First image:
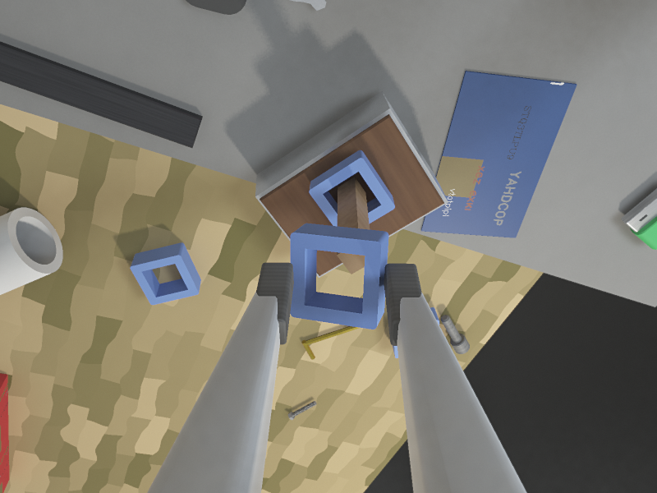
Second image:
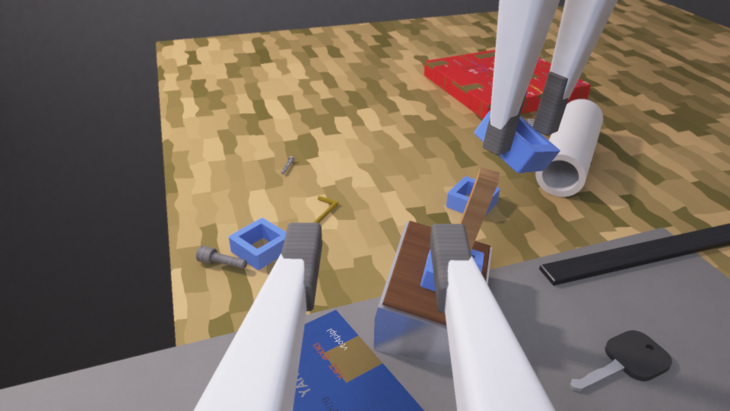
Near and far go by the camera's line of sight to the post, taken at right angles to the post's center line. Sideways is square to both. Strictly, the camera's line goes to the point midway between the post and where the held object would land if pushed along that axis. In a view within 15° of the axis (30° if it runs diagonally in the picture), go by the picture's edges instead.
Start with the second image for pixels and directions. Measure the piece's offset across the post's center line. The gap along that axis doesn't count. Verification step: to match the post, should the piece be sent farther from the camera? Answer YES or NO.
NO

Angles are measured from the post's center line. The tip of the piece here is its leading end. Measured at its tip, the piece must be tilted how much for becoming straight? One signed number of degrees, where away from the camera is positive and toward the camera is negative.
+10°

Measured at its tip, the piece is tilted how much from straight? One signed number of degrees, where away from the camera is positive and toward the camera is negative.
-10°

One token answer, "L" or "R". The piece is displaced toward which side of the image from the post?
R

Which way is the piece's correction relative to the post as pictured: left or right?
Left

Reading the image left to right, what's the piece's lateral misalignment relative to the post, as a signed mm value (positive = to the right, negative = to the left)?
+4.6 mm

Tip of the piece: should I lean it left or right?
Right.

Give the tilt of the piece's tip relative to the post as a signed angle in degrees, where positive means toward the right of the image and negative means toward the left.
-15°
